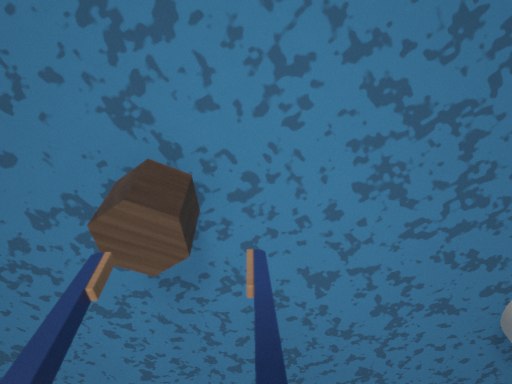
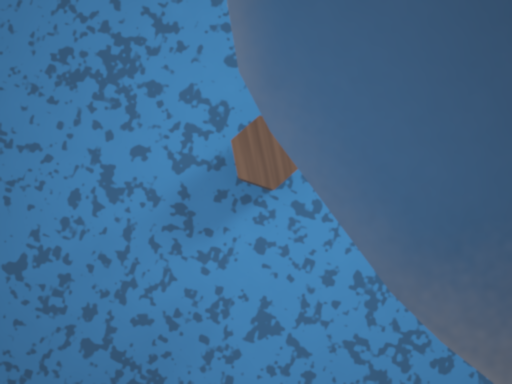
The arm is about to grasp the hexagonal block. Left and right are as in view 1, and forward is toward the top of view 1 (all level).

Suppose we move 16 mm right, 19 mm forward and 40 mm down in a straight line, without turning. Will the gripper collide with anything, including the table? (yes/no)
yes
